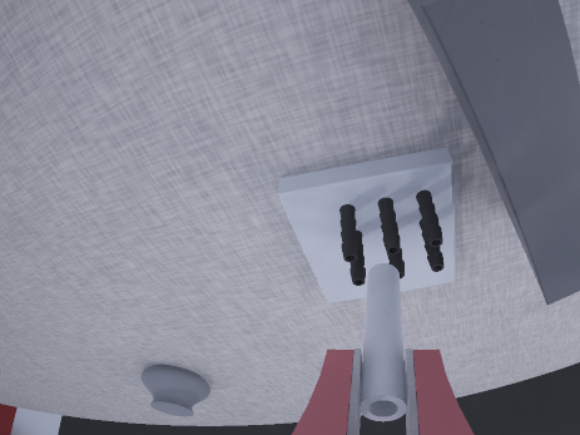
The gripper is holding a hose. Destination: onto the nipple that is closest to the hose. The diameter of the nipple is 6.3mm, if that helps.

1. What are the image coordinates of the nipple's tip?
[393, 250]
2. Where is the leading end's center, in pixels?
[383, 276]
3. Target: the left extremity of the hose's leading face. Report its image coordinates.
[367, 277]
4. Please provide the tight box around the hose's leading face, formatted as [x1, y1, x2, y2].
[367, 262, 399, 288]
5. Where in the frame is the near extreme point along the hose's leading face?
[381, 262]
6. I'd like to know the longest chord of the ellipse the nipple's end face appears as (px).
14
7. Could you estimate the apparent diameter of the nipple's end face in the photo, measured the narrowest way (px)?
9
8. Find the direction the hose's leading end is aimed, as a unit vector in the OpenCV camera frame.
[0.02, -0.38, 0.93]
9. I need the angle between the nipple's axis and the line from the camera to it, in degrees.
51
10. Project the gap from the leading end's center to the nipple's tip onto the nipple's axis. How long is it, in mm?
10.4 mm
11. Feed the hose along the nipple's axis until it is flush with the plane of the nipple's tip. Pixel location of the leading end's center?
[380, 252]
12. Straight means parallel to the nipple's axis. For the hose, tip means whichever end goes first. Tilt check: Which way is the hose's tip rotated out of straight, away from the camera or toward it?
The tip is rotated 20° away from the camera.
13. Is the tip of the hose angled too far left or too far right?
Too far right
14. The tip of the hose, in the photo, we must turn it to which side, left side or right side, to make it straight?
left
